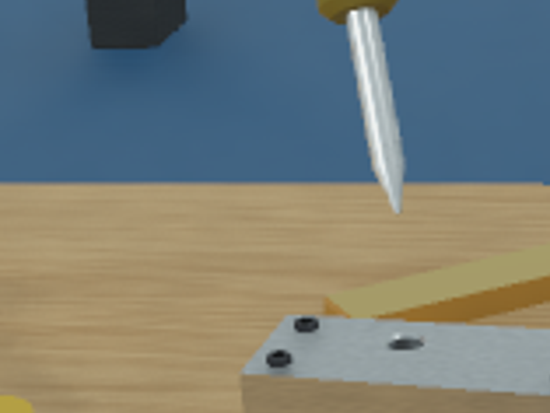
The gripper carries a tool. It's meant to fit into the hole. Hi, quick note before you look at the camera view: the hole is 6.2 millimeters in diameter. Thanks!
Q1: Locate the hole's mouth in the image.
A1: [404, 341]
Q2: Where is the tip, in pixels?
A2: [397, 214]
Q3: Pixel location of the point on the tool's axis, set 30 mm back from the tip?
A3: [367, 51]
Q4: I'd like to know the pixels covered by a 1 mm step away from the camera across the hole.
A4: 2.3
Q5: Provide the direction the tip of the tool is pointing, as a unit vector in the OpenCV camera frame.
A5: [0.12, 0.94, -0.33]
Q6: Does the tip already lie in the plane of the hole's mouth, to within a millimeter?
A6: No
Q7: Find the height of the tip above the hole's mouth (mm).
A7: 24.1 mm
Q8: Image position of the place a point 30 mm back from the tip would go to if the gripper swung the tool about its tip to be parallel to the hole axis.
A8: [383, 47]
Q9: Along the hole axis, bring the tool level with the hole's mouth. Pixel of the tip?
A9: [409, 343]
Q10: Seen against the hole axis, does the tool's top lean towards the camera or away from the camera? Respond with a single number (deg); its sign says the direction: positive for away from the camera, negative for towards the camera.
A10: +34
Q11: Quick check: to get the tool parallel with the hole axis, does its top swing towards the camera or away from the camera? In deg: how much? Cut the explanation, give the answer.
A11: Towards, 34 deg
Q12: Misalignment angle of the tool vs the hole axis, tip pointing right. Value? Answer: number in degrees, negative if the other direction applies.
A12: +5
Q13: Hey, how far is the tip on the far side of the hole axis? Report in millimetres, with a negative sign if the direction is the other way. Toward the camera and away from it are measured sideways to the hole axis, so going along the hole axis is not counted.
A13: -0.7
